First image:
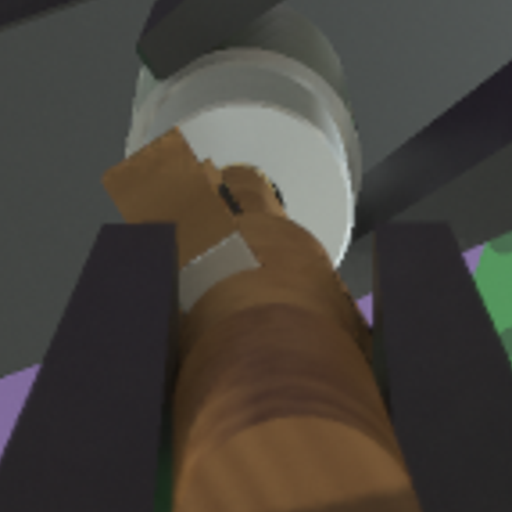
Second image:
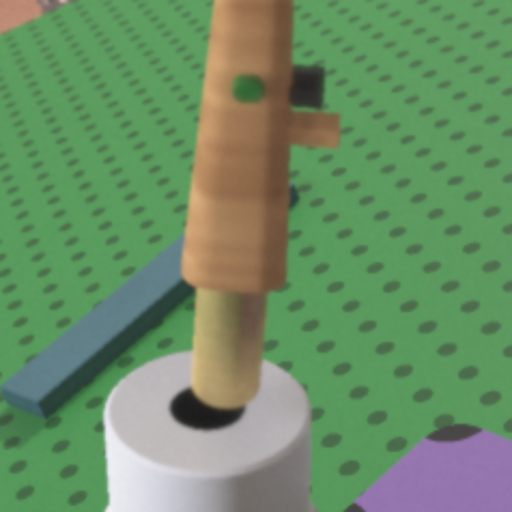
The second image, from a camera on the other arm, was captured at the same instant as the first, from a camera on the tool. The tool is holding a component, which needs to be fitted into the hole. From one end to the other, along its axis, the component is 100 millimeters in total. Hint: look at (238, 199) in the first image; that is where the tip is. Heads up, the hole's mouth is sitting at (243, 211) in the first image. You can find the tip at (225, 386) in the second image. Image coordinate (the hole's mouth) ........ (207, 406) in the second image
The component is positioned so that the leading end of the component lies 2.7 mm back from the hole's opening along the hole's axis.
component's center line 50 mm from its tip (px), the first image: (259, 319)
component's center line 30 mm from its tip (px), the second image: (247, 96)
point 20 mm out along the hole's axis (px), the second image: (202, 215)
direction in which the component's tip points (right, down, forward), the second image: [-0.05, 0.86, 0.51]
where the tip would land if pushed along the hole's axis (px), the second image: (225, 410)
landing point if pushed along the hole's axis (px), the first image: (238, 191)
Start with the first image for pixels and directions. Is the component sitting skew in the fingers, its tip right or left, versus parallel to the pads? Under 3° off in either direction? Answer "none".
none
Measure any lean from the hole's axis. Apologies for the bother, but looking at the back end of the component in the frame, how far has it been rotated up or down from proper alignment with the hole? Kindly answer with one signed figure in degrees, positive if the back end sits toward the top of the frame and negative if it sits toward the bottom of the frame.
+6°
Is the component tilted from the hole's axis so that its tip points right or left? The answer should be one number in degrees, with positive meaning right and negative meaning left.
-1
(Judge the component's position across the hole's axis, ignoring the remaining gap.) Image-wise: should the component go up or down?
Down
